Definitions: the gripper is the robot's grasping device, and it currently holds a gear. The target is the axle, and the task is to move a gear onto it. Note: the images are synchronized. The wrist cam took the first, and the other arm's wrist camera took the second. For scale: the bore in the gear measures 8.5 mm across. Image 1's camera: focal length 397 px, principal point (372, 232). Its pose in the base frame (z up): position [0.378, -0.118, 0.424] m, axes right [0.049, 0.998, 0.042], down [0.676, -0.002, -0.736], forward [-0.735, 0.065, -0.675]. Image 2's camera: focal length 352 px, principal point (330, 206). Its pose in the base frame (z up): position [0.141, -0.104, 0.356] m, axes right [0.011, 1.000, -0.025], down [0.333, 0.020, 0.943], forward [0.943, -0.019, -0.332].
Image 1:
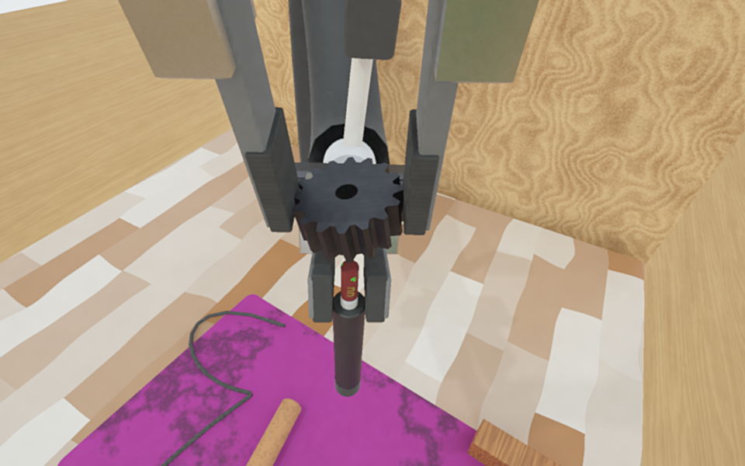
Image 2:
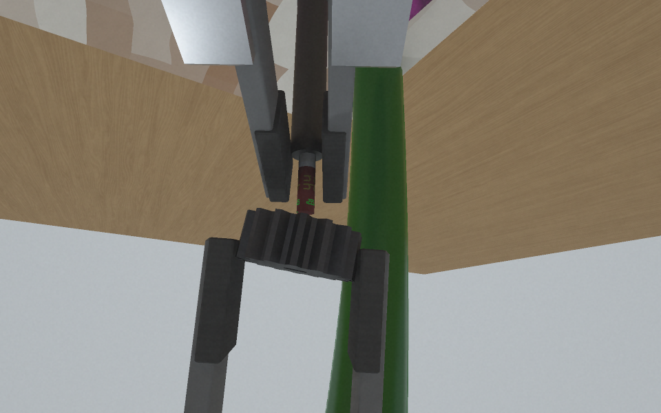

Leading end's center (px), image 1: (353, 221)
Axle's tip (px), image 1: (349, 266)
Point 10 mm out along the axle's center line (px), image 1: (350, 249)
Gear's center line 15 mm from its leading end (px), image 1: (346, 192)
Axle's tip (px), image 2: (305, 213)
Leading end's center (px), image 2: (304, 225)
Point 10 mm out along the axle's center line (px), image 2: (304, 237)
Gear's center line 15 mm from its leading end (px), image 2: (295, 268)
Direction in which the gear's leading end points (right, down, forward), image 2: [0.19, -0.95, 0.25]
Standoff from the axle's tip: 8.5 mm
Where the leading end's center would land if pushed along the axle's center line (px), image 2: (305, 202)
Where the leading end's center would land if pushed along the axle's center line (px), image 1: (352, 235)

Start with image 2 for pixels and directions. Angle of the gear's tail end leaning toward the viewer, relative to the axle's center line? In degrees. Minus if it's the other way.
-1

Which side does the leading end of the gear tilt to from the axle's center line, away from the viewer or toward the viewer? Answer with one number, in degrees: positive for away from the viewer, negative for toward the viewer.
-1

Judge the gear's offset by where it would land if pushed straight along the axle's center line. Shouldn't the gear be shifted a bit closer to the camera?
No

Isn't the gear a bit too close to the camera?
Yes

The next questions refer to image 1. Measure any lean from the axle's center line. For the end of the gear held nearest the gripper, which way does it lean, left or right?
left

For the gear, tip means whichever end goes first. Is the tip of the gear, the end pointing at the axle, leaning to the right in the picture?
Yes
